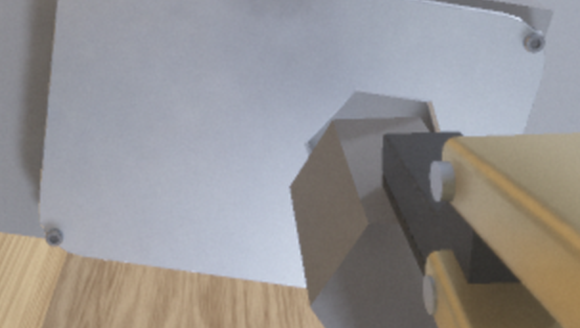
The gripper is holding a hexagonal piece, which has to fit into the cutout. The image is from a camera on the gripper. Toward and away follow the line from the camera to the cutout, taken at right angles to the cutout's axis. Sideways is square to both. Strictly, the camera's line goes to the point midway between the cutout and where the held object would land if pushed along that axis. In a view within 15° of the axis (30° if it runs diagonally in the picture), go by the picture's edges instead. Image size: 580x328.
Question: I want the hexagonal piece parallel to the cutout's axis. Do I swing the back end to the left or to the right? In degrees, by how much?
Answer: 1° right
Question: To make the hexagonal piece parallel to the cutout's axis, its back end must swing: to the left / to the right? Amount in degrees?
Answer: 1° right
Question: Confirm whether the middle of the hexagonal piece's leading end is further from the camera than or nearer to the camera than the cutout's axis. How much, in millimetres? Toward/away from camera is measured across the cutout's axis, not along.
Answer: 10.1 mm nearer
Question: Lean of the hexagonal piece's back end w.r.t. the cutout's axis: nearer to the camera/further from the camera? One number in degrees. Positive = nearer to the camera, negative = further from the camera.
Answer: -1
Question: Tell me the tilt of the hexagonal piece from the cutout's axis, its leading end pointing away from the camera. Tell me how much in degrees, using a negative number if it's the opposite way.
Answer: -1
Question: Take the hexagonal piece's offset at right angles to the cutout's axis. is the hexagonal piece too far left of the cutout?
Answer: yes
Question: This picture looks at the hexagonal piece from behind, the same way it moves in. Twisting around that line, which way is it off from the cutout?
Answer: Counterclockwise.
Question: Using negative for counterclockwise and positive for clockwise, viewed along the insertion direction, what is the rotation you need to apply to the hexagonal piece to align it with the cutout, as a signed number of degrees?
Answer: +12°
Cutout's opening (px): (377, 154)
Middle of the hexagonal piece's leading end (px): (373, 184)
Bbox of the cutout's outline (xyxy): [310, 93, 444, 211]
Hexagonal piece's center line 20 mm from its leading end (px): (393, 235)
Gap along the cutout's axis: 30.2 mm
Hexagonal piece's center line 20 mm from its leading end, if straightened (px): (393, 233)
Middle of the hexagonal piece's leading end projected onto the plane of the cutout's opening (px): (350, 128)
